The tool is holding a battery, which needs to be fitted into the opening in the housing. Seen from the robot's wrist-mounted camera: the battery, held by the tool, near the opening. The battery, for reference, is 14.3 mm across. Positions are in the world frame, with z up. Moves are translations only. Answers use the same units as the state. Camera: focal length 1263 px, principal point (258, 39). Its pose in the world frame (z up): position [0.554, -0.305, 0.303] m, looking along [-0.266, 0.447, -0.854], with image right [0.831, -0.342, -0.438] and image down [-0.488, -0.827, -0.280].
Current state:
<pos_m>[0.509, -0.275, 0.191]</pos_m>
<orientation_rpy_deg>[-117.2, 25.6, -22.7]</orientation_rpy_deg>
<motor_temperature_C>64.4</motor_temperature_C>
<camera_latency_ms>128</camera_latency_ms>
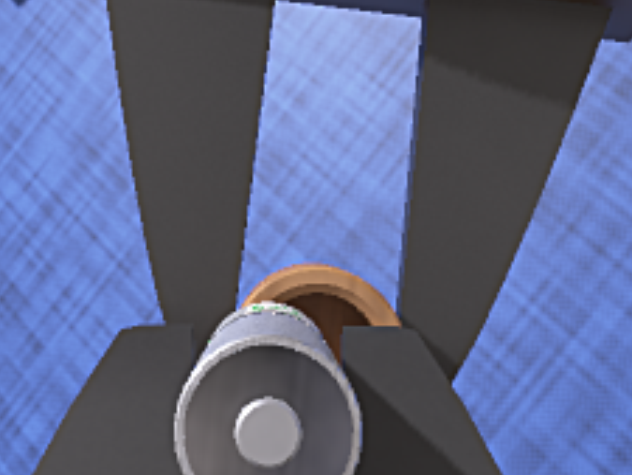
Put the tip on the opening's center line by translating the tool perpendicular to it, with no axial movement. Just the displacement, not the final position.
[0.005, -0.002, -0.003]

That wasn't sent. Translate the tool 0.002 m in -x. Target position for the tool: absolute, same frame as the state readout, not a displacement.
[0.507, -0.275, 0.191]
